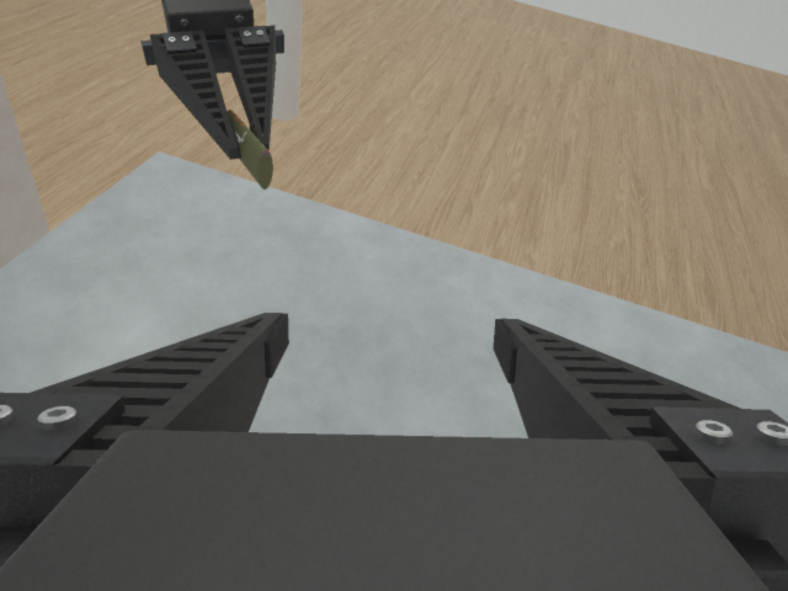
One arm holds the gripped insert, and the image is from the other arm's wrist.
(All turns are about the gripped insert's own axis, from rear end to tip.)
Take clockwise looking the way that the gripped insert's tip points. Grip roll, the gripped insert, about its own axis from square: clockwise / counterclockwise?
counterclockwise

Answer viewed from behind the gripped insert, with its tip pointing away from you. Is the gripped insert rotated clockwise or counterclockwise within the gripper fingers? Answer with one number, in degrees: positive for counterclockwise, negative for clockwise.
+10

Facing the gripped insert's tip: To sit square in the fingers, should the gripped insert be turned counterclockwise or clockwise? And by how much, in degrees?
counterclockwise, 10 deg
